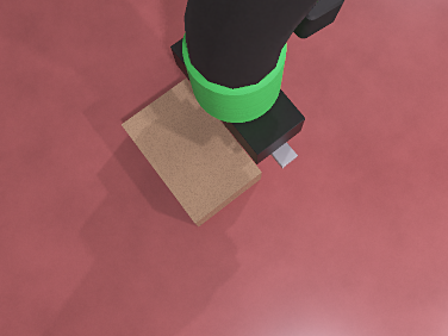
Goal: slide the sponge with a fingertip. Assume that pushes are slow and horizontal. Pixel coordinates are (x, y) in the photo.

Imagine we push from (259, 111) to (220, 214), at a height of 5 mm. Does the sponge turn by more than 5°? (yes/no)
yes
